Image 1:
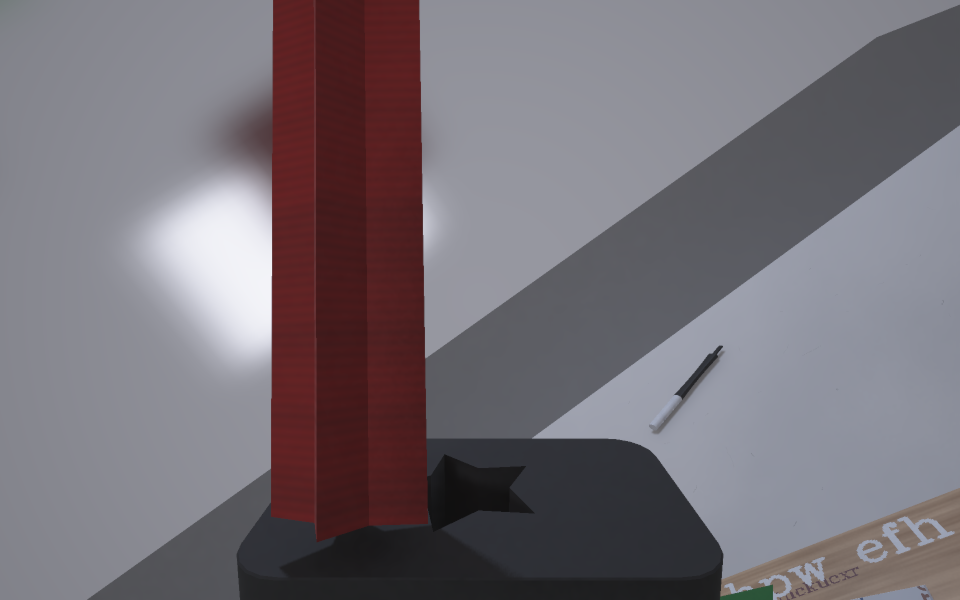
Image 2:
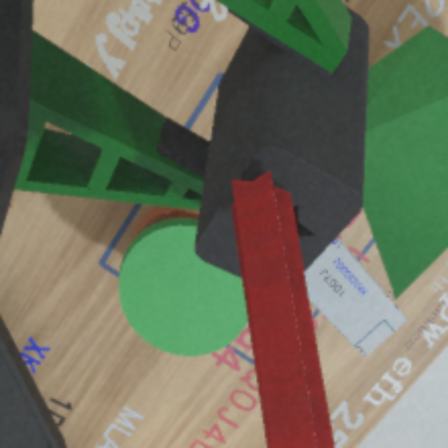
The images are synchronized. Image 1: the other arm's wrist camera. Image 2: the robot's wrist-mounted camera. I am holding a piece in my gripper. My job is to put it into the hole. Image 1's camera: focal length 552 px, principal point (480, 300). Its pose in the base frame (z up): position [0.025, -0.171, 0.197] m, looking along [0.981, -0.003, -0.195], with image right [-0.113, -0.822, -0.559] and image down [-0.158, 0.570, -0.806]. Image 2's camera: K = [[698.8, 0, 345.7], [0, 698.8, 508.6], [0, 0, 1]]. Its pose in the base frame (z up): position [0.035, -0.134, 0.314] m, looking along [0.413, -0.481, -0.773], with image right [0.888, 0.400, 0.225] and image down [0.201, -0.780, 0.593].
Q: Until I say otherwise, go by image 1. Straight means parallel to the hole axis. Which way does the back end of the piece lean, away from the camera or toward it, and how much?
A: Away from the camera, 13 degrees.
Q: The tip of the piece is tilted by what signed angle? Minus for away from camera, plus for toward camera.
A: +13°
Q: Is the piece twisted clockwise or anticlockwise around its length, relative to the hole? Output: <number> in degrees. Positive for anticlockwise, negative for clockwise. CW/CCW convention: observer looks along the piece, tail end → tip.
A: 6
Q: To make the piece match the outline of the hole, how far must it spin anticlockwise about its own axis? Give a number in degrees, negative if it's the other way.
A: -6
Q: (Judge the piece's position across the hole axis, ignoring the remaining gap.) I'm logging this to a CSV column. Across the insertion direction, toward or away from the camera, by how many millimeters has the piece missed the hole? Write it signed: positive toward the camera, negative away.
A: 7.3
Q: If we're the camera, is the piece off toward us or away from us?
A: toward us
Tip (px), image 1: (358, 511)
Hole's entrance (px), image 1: (464, 487)
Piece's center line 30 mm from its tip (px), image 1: (355, 87)
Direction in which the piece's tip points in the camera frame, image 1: [0.02, 1.00, -0.07]
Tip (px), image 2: (258, 193)
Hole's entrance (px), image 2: (280, 226)
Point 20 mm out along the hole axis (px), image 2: (272, 313)
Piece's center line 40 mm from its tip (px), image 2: (291, 400)
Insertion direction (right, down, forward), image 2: [0.04, -0.93, 0.37]
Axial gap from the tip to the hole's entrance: 2.6 mm
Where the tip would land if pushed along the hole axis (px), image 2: (259, 182)
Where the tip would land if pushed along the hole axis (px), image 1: (359, 546)
